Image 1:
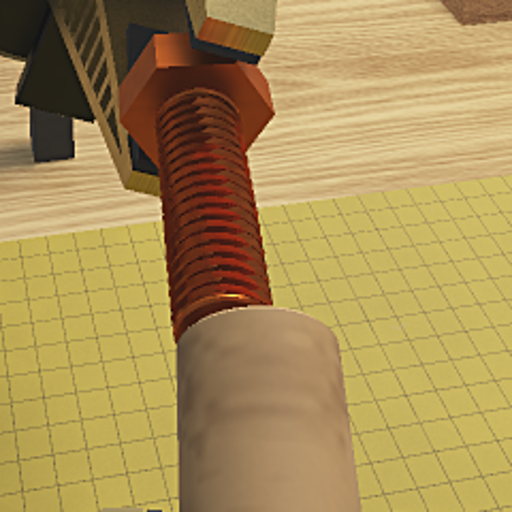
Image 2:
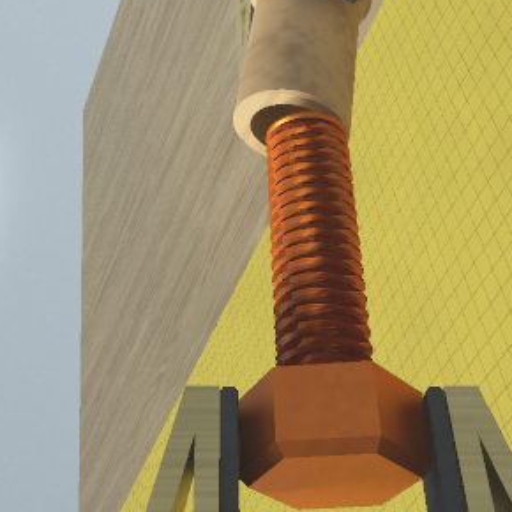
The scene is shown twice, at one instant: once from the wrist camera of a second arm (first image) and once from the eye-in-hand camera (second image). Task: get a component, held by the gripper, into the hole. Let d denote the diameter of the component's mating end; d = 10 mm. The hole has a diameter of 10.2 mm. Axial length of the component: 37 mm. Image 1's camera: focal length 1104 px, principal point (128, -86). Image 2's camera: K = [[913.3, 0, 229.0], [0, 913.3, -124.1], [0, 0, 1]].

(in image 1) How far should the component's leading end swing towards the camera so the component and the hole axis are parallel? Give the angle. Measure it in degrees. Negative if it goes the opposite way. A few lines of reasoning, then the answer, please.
Leading end at (225, 333)
30 mm back along its center line: (197, 116)
If it were straight, that would be at (211, 85)
The difference has a component of 27.2 px further from the camera
At about 5.69 px/mm, that's 27.2 / 5.69 = 4.8 mm
Its tail end leans asin(4.8 / 30) = 9° that way, so its leading end points nearer to the camera
Final answer: -9

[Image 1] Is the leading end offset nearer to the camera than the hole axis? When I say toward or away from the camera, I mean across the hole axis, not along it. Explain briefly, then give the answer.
Image 1: leading end at (225, 333), hole at (256, 346)
Image 2: leading end at (306, 134), hole at (290, 130)
Let g be the gap along the axis, d the offset away from image 1's camera, and s the offset to the right in image 1
s ≈ -2.8 mm
In image 1 it looks 1.2 mm out along the axis: 0.88 g - 0.47 d - 0.01 s = 1.2
In image 2 it looks 1.9 mm across the axis (right is positive): 0.91 d - 0.4 s = 1.9
Solving: g = 1.8 mm, d = 0.9 mm
Final answer: no

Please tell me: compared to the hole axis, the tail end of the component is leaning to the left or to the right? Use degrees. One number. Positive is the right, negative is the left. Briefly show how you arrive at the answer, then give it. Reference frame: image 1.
Leading end at (225, 333)
30 mm back along its center line: (197, 116)
If it were straight, that would be at (211, 85)
The difference has a component of 17.0 px to the left
At about 8.75 px/mm, that's 17.0 / 8.75 = 1.9 mm
Its tail end leans asin(1.9 / 30) = 4° that way, so its leading end points to the right
Final answer: -4
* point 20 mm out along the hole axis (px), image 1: (242, 165)
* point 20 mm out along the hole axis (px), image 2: (269, 285)
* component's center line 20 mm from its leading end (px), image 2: (319, 298)
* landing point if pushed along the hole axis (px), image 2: (307, 121)
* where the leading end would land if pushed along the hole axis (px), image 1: (226, 352)
